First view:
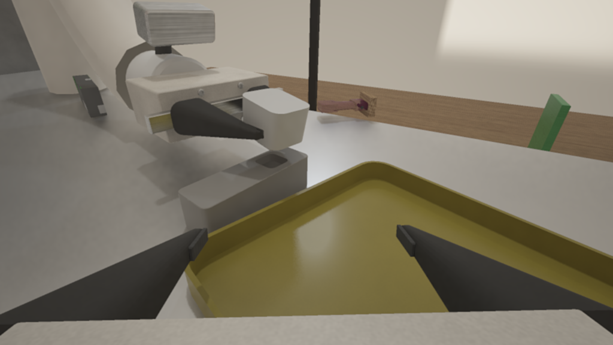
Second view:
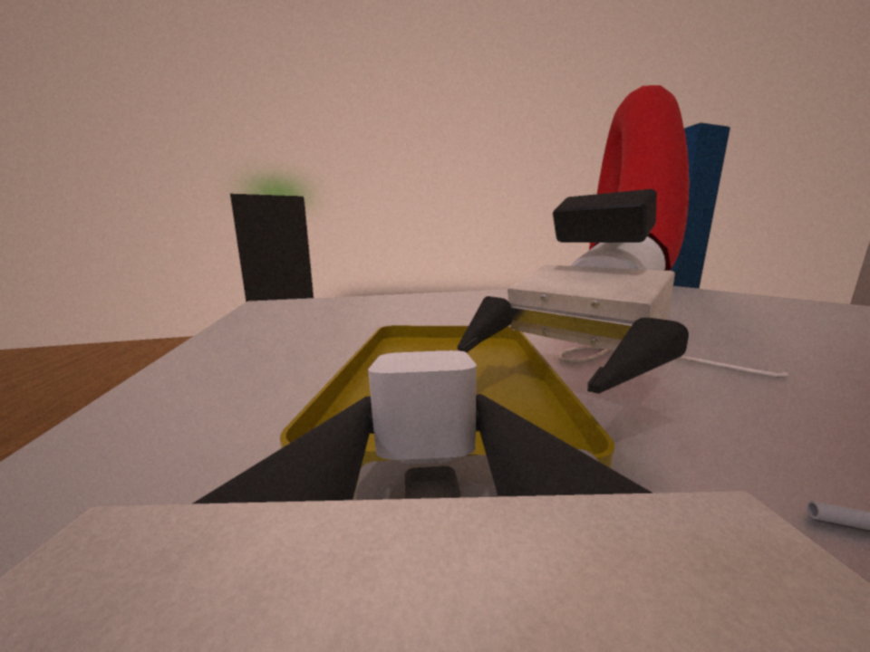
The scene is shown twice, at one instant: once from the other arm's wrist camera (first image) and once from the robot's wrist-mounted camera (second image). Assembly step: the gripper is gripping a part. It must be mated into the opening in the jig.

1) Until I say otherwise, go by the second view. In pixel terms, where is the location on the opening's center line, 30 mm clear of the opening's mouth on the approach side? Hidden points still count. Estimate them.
(430, 403)

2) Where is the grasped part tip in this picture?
(426, 451)

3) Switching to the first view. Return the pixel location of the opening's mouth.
(271, 160)

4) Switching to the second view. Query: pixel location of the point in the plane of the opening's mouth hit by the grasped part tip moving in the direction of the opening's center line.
(426, 484)

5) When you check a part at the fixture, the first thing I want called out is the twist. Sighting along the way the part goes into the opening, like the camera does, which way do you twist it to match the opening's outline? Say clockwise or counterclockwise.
counterclockwise

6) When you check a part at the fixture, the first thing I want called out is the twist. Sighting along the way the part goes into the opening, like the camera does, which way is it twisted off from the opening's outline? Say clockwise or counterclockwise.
clockwise

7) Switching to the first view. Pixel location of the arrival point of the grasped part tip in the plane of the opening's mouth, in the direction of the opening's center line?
(273, 159)

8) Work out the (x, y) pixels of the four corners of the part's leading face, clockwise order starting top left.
(255, 140), (273, 135), (289, 144), (271, 151)

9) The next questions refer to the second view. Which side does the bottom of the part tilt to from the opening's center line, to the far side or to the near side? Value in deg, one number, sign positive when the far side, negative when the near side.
-9

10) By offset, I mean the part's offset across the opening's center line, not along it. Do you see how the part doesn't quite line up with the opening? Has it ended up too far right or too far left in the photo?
It's ended up too far left.

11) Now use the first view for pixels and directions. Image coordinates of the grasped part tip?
(272, 142)

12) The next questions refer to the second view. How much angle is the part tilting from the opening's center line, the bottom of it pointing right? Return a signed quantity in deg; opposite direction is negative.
2

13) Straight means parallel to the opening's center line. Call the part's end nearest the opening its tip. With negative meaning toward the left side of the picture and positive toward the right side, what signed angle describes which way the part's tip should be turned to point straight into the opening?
-2°

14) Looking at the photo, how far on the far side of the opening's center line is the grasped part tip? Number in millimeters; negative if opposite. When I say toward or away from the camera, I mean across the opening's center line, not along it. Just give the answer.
-0.5

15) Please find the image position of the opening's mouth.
(431, 483)

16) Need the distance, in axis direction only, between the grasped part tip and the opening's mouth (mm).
12.8 mm

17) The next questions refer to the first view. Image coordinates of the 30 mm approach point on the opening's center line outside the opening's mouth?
(269, 119)

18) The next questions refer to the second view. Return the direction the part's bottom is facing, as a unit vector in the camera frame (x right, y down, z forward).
[0.04, 0.99, 0.10]

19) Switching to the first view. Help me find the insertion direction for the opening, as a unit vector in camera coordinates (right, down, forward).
[-0.02, 0.87, 0.49]

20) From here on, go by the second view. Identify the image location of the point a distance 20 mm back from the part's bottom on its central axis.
(423, 392)
